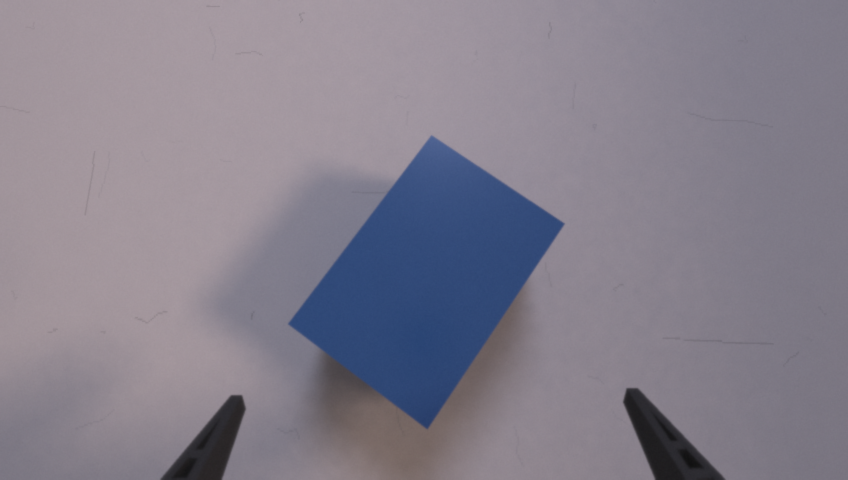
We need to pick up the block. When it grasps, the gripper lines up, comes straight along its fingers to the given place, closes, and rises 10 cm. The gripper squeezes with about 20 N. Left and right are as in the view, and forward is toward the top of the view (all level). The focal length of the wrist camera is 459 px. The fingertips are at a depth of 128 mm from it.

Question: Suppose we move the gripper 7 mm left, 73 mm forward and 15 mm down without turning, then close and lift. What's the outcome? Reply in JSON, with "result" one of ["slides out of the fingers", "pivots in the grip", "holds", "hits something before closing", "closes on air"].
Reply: {"result": "closes on air"}

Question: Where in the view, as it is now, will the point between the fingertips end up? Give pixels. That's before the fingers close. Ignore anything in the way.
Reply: (412, 168)

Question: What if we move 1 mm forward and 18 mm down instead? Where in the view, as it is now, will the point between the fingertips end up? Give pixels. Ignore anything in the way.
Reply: (433, 386)

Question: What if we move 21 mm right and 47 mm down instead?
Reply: (486, 381)

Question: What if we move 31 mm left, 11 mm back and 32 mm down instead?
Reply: (340, 420)

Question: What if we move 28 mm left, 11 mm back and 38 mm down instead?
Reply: (352, 417)
